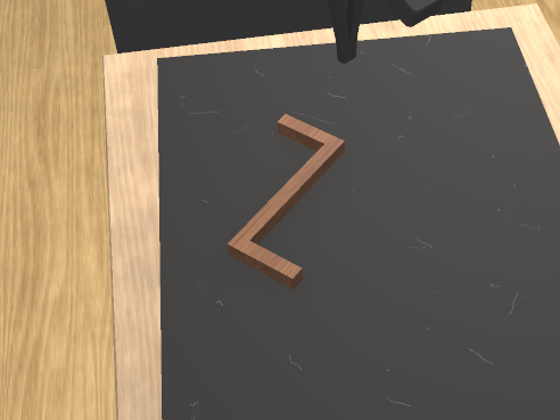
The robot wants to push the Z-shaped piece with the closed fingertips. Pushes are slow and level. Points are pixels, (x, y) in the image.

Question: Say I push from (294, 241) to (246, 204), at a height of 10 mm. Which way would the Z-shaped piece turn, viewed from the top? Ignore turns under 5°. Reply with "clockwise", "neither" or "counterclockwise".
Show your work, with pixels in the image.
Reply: In the image, it goes mostly left.
The center of mass is at (289, 195).
The push's line passes below the center of mass.
Pushing left, below the center of mass, turns it clockwise.
Answer: clockwise
